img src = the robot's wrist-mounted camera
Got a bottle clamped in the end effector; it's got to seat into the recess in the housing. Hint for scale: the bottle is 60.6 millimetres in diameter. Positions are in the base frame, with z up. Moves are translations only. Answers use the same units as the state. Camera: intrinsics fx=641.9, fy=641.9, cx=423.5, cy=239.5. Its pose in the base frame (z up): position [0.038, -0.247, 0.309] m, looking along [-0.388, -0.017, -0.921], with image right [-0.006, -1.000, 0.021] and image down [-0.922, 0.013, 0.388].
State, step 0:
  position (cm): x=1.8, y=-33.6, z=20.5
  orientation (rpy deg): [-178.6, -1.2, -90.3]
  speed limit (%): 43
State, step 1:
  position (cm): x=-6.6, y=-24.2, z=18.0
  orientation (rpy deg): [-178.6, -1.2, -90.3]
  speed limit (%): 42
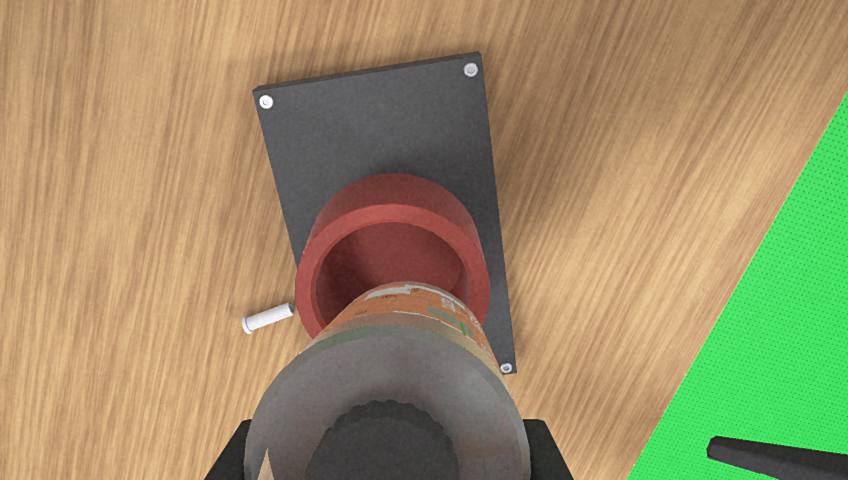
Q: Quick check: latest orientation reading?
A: [-178.6, -1.2, -90.3]
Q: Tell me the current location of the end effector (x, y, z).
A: x=-6.6, y=-24.2, z=18.0
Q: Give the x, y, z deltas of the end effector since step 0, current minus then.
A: x=-8.4, y=9.4, z=-2.5
